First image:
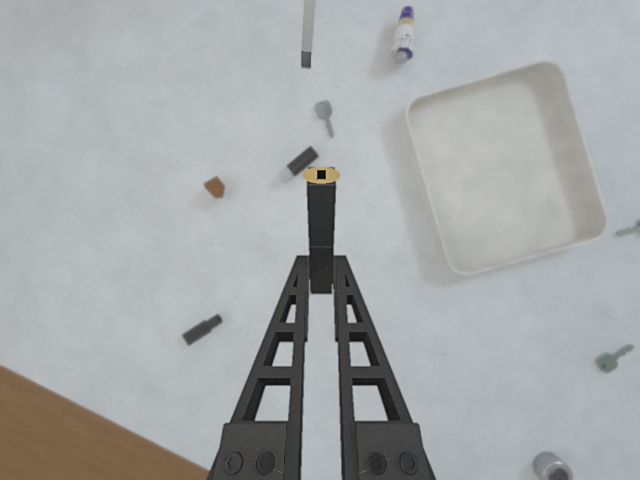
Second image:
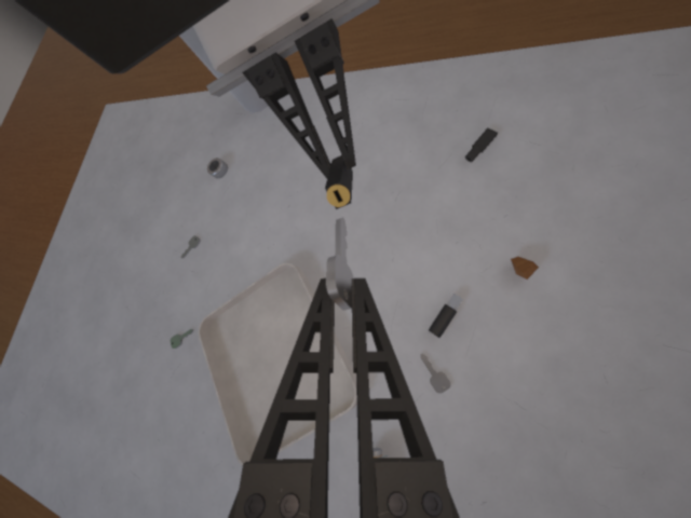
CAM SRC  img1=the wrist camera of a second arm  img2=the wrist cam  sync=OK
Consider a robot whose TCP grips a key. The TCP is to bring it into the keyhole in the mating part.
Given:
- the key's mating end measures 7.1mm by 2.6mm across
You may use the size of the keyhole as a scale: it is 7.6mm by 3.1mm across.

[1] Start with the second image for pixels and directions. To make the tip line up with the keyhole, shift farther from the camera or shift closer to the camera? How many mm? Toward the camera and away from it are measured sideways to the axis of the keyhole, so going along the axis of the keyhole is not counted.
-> 2.6 mm farther
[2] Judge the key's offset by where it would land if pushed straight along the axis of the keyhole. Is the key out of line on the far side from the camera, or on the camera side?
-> On the camera side, 2.6 mm.
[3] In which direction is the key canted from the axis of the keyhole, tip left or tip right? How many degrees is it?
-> 5 degrees left
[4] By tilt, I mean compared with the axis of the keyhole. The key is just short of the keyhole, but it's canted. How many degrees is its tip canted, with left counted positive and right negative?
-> +5°
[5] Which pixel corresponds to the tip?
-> (341,219)
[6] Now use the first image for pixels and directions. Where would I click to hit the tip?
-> (306,67)
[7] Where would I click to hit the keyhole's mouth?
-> (321,174)
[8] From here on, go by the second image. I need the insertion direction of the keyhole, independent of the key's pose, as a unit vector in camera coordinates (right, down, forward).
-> [0.04, -0.56, 0.83]
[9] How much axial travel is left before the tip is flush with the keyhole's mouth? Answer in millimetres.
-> 31.7 mm
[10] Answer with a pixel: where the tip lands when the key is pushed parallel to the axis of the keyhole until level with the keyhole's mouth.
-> (344,192)
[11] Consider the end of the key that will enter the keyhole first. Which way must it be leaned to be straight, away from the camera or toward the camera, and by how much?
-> Away from the camera, 18°
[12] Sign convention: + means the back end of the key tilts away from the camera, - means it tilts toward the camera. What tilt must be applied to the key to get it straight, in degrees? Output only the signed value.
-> -18
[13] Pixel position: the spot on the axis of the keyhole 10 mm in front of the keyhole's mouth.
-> (337,203)
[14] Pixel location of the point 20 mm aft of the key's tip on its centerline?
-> (341,253)
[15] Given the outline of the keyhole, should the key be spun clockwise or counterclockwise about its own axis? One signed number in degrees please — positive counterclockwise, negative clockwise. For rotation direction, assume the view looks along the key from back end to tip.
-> 1
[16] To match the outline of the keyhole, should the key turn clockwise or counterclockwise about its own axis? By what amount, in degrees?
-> 1 degree counterclockwise
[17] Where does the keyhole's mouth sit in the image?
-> (338,196)
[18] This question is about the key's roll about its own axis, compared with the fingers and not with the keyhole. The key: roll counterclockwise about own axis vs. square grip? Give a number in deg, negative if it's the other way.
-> 25
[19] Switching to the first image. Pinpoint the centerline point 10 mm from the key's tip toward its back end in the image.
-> (308,24)
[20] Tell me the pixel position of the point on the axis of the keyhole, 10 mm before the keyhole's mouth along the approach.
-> (321,146)
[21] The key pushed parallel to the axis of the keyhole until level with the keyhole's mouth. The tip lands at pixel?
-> (309,175)
